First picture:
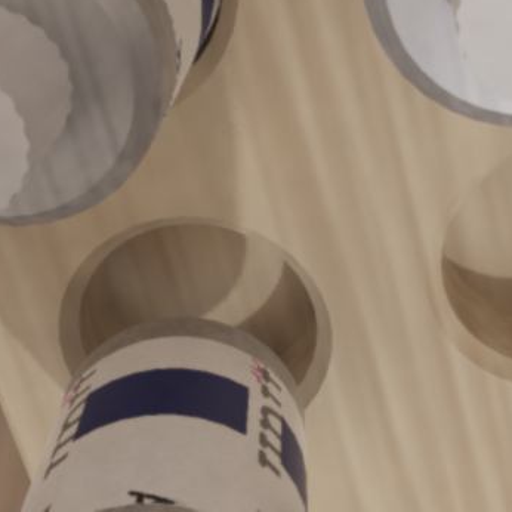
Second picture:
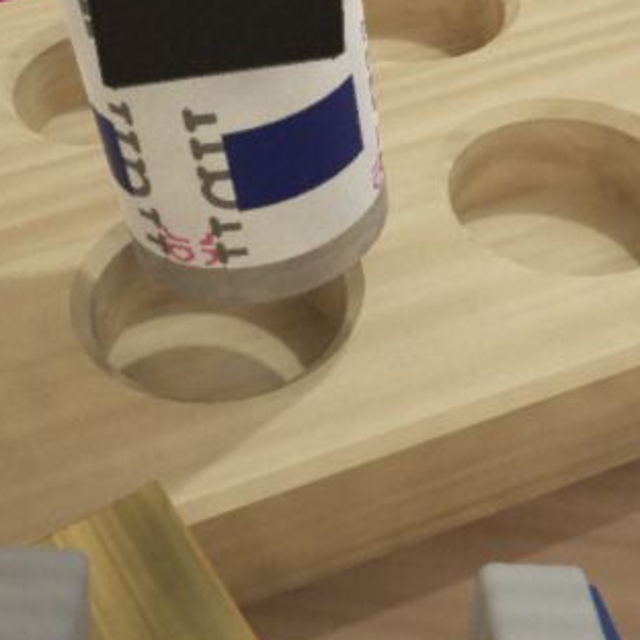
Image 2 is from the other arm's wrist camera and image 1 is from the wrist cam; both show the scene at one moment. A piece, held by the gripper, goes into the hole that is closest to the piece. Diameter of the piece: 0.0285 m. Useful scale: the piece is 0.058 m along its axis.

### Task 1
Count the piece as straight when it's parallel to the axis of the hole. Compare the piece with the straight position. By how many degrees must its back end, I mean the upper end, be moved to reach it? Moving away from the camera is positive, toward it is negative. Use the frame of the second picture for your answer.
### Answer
-5°
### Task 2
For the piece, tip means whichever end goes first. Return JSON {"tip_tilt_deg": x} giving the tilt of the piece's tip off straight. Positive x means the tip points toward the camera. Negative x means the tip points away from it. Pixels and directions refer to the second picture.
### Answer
{"tip_tilt_deg": 5}
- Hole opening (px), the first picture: (195,338)
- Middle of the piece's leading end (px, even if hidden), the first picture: (185,418)
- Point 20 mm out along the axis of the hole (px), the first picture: (165,443)
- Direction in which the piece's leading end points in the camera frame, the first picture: [-0.09, -0.25, 0.96]
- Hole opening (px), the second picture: (217,285)
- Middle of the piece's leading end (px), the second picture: (263,229)
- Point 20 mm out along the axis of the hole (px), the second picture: (202,152)
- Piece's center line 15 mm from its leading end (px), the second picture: (239,118)
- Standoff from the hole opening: 8 mm
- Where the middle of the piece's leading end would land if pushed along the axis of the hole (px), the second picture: (267,280)
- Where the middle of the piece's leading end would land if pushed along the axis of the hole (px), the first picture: (196,377)
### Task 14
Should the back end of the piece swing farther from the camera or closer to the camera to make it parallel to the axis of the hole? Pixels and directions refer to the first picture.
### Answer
Farther
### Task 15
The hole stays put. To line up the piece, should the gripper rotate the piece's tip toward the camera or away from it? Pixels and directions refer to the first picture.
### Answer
Rotate the tip 7° toward the camera.
